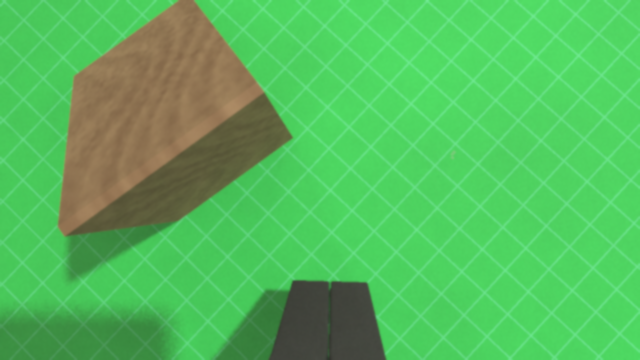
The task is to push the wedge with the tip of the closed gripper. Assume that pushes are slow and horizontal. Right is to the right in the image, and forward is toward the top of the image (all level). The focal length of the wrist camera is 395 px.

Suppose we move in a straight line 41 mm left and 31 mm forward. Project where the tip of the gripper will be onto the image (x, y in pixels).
(167, 186)

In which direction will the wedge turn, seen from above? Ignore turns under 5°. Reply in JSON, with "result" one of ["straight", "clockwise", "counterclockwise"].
{"result": "clockwise"}

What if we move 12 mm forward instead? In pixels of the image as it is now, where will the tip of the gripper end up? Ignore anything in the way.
(329, 263)
